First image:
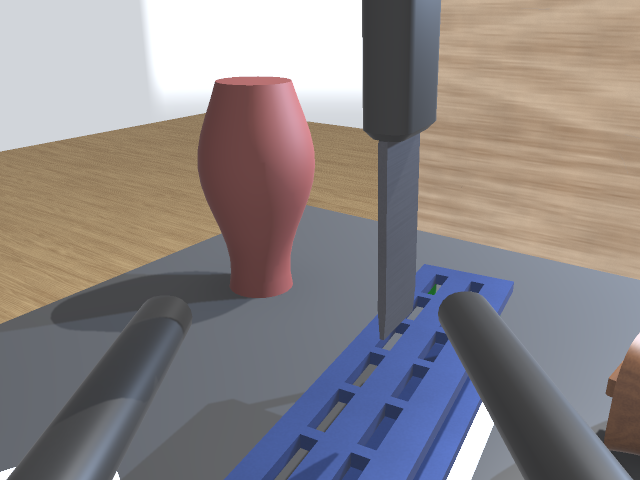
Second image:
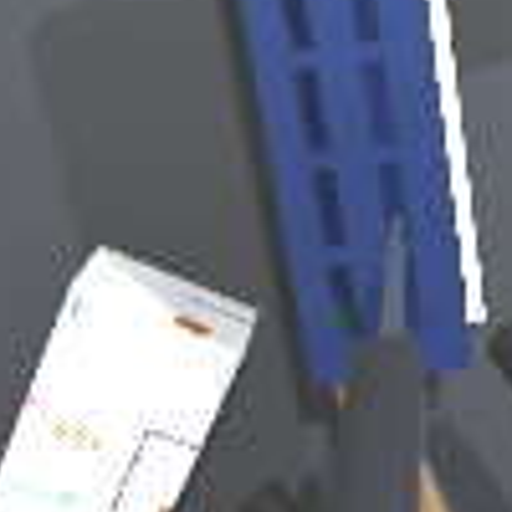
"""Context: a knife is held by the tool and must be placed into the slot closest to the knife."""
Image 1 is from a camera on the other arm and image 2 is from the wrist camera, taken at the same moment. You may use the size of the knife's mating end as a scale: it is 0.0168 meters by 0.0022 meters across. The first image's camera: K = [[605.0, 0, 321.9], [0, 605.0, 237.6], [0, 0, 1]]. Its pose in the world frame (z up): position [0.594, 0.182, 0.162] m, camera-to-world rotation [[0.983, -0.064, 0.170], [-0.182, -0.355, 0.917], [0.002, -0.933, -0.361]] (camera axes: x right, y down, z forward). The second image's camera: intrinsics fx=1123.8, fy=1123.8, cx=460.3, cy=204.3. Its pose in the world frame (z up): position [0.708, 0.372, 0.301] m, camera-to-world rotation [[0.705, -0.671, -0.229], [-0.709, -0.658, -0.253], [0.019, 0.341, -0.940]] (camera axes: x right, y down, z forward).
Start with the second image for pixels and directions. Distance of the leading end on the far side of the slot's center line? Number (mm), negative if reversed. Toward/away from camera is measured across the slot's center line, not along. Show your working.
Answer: The second image: leading end at (399, 250), slot at (392, 202)
The first image: leading end at (396, 324), slot at (381, 425)
Let g be the gap along the axis, d the offset away from the second image's camera, and s the offset to the right in the second image
s ≈ 2.5 mm
In the second image it looks 9.9 mm out along the axis: 0.34 g + 0.94 d - 0.01 s = 9.9
In the first image it looks 25.4 mm out along the axis: 0.79 g - 0.51 d - 0.35 s = 25.4
Solving: g = 32.5 mm, d = -1.2 mm
Final answer: -1.2

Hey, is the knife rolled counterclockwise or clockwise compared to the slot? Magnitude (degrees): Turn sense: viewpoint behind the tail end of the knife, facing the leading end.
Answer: clockwise, 5°

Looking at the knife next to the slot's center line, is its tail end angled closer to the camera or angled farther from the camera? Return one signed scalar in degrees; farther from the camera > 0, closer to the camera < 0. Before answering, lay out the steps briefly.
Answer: Leading end at (399, 250)
50 mm back along its center line: (388, 378)
If it were straight, that would be at (390, 364)
The difference has a component of 14.3 px farther from the camera
At about 5.33 px/mm, that's 14.3 / 5.33 = 2.7 mm
Its tail end leans asin(2.7 / 50) = 3° that way, so its leading end points closer to the camera
Final answer: 3

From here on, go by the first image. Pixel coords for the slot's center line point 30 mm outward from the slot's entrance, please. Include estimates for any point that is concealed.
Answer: (385, 331)

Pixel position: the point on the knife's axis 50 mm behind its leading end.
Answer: (400, 135)

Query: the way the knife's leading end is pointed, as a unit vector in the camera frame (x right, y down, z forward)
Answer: [0.03, 0.92, 0.40]

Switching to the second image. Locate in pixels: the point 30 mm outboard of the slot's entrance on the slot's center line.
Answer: (387, 250)

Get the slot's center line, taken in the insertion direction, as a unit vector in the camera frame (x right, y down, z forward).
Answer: [-0.02, -0.34, 0.94]

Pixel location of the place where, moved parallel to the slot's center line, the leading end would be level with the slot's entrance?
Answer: (404, 198)

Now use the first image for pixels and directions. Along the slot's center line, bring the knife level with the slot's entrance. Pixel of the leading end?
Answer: (391, 427)
